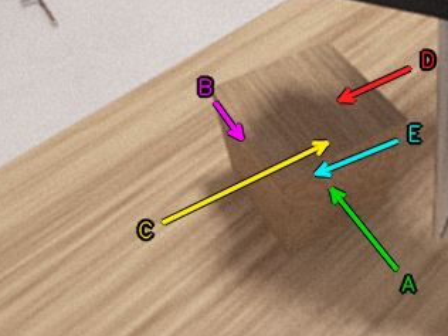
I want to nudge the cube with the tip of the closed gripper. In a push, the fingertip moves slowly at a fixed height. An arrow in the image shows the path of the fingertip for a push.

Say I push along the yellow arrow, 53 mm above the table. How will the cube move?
It slides, and turns counterclockwise by about 35° (seen from above).
